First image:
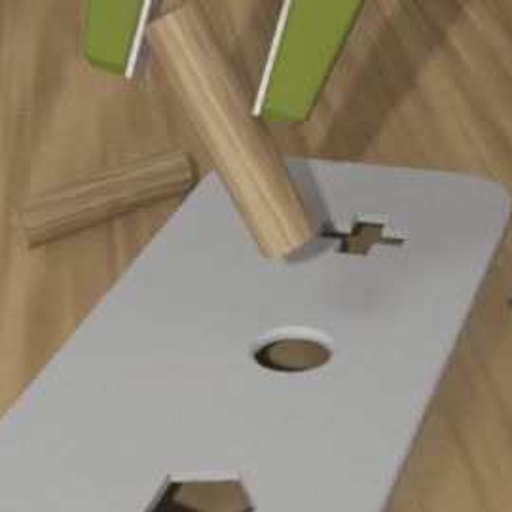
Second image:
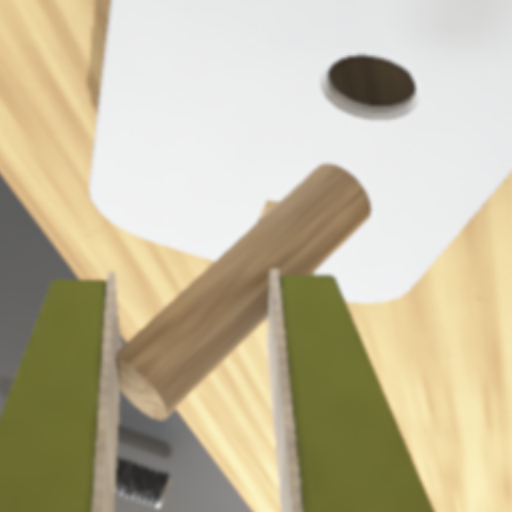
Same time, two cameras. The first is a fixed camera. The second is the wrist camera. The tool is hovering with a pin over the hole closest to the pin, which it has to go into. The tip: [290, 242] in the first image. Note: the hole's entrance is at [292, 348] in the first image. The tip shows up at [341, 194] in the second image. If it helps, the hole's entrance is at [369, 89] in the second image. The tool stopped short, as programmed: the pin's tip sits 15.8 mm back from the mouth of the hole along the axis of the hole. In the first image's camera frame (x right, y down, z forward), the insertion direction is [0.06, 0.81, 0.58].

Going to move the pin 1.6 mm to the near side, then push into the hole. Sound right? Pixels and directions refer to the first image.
Not yet. Tilt the pin's tail end 25 degrees right and 12 degrees to the near side, pivoting on its tip. Then make that move, and push it straight in.
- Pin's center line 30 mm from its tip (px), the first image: [182, 39]
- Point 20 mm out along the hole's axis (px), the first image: [287, 219]
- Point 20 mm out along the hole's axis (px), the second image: [332, 233]
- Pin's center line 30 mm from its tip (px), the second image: [162, 364]
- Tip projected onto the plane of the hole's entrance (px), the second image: [371, 80]
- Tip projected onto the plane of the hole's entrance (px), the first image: [293, 342]

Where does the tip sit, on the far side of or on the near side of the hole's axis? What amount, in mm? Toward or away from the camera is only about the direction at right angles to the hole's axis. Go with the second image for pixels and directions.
Near side, 1.6 mm
